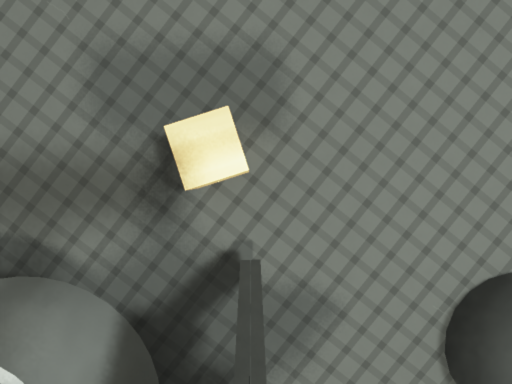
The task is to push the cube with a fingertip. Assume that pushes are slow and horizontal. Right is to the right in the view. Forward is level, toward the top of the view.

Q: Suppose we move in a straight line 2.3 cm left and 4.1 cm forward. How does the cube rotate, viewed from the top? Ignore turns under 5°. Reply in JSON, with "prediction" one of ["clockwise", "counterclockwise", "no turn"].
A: {"prediction": "clockwise"}

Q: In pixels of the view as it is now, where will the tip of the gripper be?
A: (192, 168)

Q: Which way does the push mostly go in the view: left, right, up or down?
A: up

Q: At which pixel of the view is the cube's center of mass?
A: (211, 151)
